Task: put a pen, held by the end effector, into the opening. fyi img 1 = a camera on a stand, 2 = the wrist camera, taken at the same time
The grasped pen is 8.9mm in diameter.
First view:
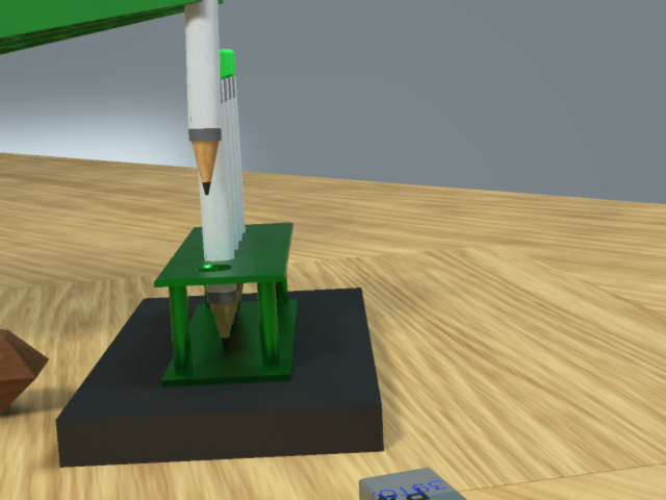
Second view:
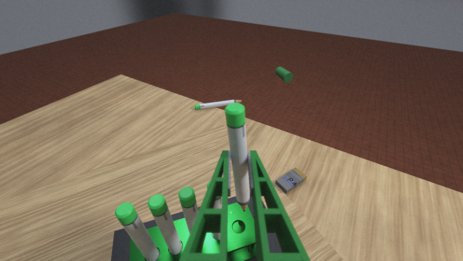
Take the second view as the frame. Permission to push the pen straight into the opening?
Not yet. Swing the pen's top 5° right, pivoting on its bottom. Shift the pen 3.5 mm left and 1.2 mm toward the camera. Then push it straight in.
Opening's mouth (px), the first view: (214, 268)
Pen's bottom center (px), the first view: (206, 195)
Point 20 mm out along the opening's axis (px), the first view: (209, 197)
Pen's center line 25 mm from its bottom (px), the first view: (204, 103)
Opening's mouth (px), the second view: (238, 226)
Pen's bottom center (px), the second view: (244, 211)
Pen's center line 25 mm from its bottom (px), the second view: (242, 190)
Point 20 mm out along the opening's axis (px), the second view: (239, 213)
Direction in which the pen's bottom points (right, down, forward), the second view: [0.09, 0.77, 0.63]
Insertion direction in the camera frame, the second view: [0.00, 0.77, 0.64]
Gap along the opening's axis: 21.0 mm
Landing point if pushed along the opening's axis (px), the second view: (243, 225)
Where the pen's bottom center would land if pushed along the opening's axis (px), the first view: (212, 270)
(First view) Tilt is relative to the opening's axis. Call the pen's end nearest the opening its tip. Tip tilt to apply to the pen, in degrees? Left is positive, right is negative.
-2°
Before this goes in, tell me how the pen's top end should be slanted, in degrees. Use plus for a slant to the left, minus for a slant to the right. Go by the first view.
+2°
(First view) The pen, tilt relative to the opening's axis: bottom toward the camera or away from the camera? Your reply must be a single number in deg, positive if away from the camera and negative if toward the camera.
-5
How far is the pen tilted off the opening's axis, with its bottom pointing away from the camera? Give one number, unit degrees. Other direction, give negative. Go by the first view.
-5
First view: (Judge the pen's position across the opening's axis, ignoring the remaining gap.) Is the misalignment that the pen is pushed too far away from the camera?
No
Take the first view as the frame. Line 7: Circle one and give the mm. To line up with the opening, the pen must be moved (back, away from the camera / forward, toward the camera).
Back, away from the camera, 3.6 mm
